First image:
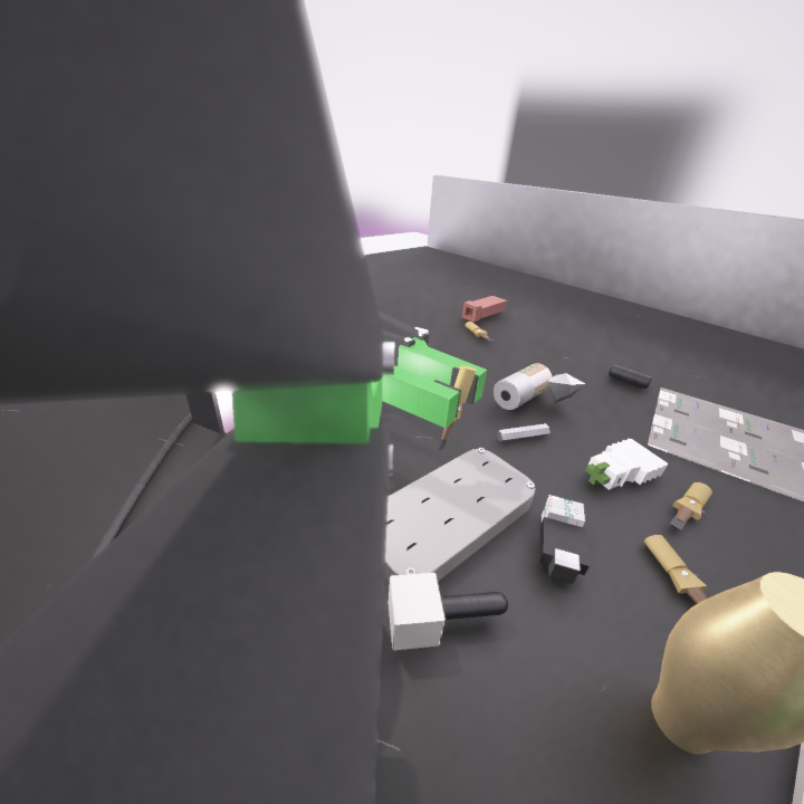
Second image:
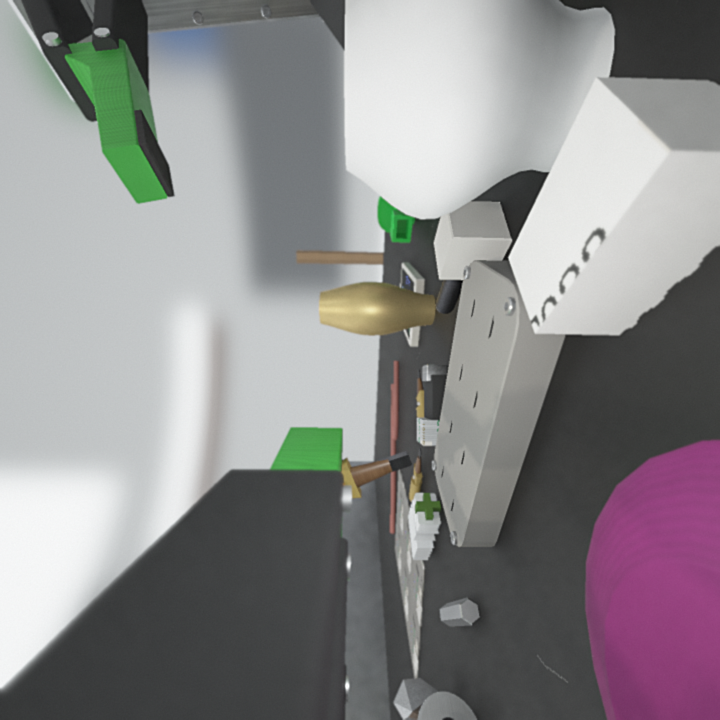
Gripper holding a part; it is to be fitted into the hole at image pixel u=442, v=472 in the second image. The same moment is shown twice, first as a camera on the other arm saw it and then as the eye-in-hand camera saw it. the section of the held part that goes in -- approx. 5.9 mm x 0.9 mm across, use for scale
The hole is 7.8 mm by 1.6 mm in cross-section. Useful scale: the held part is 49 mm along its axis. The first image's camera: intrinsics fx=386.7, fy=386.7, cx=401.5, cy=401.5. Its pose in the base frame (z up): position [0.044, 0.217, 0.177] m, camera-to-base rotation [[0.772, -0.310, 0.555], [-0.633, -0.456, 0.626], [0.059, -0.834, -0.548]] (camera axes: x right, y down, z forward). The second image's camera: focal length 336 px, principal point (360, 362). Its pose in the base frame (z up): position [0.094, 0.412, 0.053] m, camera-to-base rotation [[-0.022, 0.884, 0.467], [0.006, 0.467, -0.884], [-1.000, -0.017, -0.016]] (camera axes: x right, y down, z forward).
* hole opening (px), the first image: (508, 479)
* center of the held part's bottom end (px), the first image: (441, 449)
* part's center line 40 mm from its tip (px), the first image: (463, 384)
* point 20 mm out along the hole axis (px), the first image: (515, 454)
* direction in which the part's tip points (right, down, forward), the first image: [-0.28, 0.93, 0.26]
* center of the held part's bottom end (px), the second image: (410, 458)
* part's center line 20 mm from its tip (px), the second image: (354, 477)
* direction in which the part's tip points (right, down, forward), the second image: [0.94, -0.34, -0.08]
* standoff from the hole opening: 21.7 mm
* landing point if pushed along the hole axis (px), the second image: (474, 459)
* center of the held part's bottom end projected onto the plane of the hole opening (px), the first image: (436, 477)

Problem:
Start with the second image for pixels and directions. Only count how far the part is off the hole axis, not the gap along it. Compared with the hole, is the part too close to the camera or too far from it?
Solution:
Too close

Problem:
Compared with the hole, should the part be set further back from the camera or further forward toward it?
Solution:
Further back

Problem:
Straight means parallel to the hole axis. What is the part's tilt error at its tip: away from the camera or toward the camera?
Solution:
The tip is off by 11.7° toward the camera.

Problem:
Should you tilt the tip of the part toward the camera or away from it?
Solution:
away

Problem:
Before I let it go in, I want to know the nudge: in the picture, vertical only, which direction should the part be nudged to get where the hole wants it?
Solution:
Down

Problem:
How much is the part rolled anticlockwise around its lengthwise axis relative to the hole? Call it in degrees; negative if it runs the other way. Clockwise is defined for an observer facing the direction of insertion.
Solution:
13.9

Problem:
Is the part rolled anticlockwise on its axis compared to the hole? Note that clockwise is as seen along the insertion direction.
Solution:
yes

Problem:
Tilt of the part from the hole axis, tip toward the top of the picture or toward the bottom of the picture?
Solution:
up

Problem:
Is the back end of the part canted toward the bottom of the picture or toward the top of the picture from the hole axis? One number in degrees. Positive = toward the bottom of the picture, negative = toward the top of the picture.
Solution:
18.2

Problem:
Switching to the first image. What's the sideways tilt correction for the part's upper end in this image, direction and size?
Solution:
Left, 7.3°

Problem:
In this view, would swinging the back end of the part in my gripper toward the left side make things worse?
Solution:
No

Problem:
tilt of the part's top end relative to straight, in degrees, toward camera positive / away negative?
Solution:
-20.3°

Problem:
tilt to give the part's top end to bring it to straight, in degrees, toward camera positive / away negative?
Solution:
+20.3°
